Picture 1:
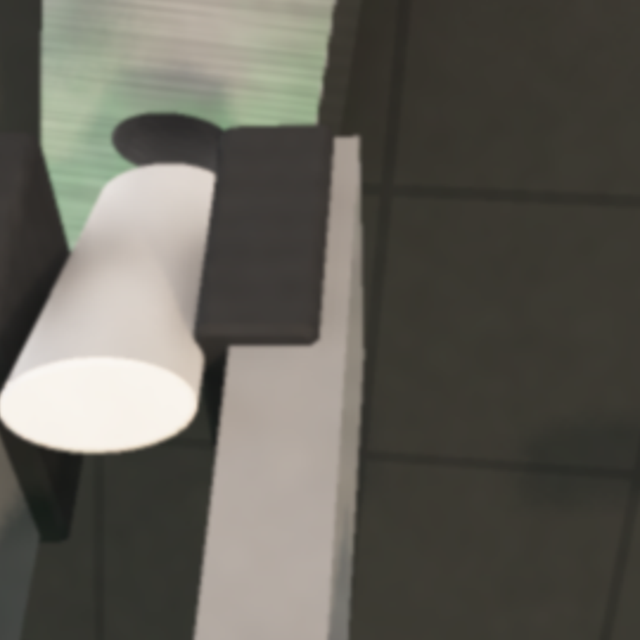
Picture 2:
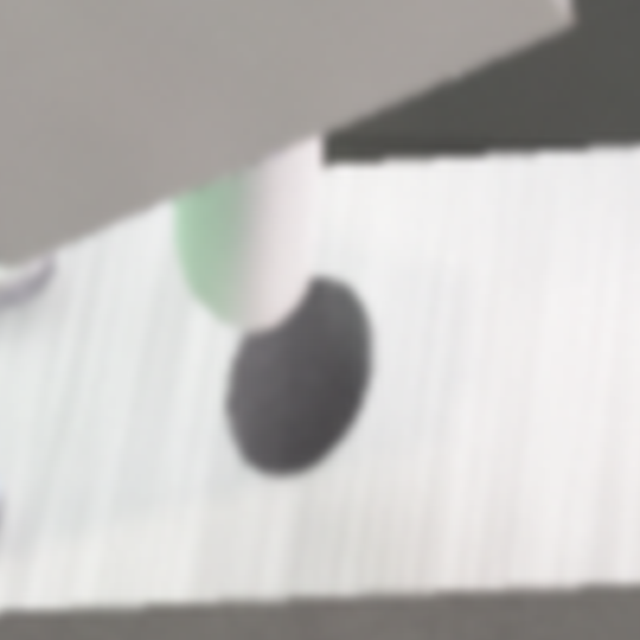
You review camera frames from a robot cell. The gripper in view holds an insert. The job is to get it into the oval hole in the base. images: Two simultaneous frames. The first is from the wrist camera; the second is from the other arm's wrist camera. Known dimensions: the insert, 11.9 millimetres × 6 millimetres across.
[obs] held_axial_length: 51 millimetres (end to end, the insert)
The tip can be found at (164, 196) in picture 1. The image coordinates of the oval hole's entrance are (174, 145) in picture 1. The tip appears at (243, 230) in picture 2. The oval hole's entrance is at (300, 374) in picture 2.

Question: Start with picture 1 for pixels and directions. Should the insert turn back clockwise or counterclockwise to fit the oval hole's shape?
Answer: clockwise
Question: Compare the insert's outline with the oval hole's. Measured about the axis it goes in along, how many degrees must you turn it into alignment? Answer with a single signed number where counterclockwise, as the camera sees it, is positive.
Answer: -9 degrees
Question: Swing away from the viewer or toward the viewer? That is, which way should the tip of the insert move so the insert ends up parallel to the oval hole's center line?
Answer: Toward
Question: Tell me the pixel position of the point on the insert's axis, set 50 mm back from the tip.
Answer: (97, 403)
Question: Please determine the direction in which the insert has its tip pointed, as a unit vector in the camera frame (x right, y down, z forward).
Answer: [0.11, -0.46, 0.88]
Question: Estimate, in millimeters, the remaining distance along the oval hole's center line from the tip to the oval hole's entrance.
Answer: 9 mm
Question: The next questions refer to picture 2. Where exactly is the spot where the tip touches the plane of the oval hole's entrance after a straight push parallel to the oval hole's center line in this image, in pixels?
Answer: (286, 383)
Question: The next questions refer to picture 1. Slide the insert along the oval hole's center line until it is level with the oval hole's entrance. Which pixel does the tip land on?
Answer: (179, 151)
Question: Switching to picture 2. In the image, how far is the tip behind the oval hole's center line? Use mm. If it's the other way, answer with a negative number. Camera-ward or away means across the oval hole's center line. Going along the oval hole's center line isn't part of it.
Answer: 0
